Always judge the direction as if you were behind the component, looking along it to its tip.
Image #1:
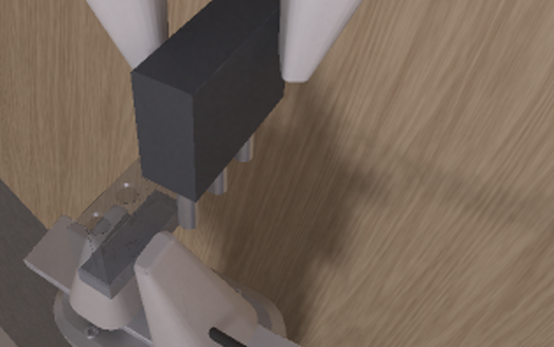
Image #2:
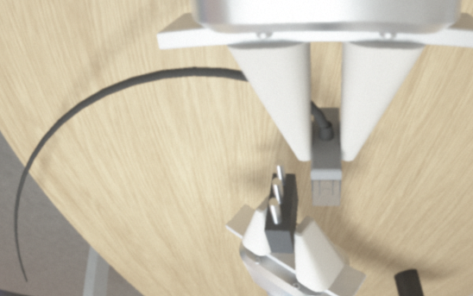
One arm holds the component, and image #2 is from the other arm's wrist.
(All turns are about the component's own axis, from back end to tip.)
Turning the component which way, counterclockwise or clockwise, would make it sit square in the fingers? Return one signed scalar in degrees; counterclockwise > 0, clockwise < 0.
+30.9
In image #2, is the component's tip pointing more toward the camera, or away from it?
Toward
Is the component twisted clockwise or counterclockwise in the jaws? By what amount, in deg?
Clockwise, 30.9 degrees
